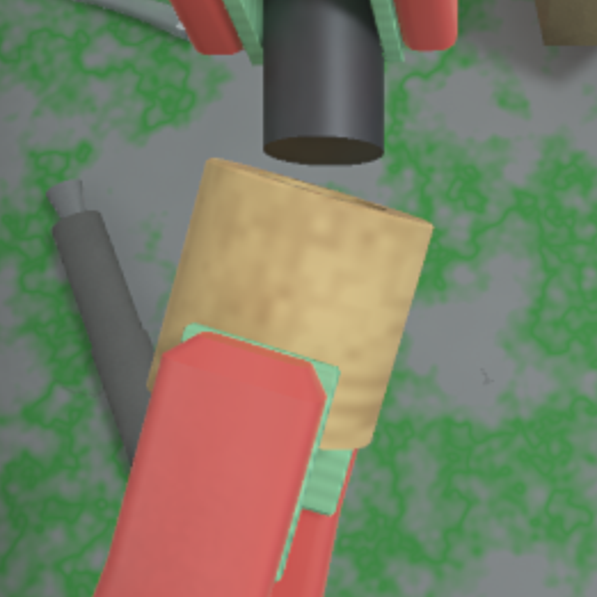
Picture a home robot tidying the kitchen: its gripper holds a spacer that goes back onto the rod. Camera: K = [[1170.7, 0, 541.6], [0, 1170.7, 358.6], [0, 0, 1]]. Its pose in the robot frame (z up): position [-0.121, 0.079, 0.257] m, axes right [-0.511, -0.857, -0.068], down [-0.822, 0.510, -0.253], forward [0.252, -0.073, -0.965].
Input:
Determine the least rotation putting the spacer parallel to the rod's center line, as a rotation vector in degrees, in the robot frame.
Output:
[2, 10, 19]
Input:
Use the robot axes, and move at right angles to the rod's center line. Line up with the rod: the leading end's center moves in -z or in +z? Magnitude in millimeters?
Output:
-z, 2 mm
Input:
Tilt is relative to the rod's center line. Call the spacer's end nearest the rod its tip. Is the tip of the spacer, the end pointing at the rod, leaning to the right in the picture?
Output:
Yes
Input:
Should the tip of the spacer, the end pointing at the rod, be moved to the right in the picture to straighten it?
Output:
No
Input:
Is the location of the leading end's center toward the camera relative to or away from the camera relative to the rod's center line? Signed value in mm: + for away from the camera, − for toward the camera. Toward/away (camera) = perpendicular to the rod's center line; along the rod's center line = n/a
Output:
-2
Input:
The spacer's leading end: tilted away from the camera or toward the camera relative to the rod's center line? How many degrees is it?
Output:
toward, 14.8°
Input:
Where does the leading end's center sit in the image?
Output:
(323, 190)
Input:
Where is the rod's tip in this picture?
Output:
(324, 151)
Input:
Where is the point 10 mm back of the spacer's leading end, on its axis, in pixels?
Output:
(291, 304)
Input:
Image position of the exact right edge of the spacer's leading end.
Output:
(433, 224)
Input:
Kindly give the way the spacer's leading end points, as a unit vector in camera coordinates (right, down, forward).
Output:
[0.29, -0.95, -0.12]
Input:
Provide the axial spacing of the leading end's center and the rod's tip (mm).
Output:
4 mm
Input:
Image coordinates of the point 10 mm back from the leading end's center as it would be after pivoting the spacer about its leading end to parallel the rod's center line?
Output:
(323, 309)
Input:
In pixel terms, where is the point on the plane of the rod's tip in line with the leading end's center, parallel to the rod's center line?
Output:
(323, 146)
